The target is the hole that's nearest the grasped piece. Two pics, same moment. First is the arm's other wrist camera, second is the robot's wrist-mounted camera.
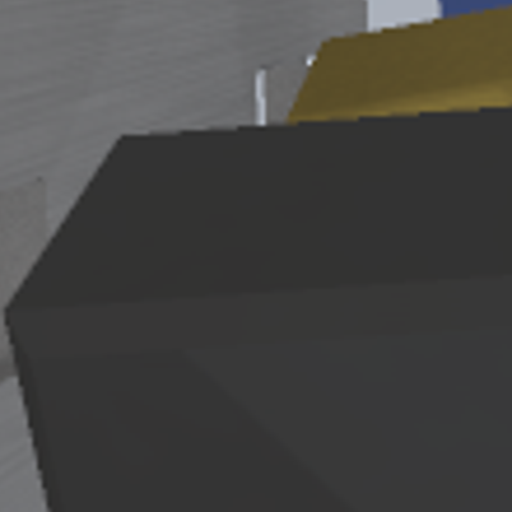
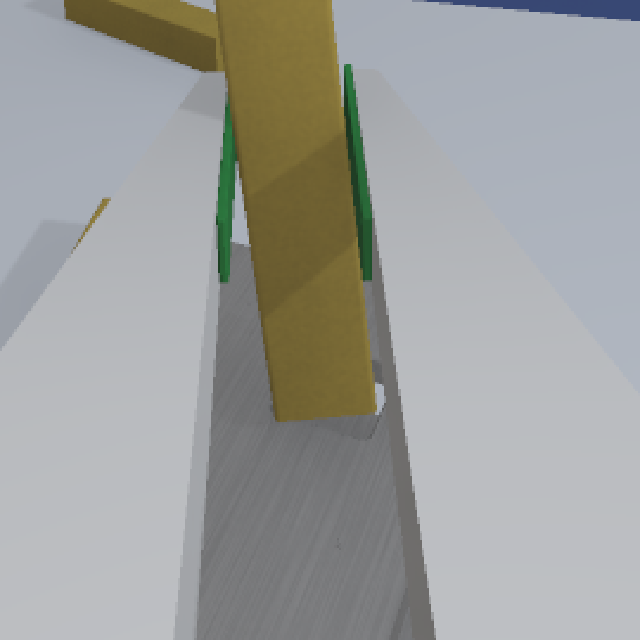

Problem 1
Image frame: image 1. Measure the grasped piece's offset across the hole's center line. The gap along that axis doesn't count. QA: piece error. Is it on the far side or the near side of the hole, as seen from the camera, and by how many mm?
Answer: Near side, 3.2 mm
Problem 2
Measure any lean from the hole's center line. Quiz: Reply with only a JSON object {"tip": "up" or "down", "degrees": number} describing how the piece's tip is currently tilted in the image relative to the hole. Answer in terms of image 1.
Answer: {"tip": "down", "degrees": 6}
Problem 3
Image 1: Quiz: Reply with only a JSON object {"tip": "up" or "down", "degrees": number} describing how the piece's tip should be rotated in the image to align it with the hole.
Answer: {"tip": "up", "degrees": 6}
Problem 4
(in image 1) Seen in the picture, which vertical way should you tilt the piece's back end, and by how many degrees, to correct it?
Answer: Down, 6°
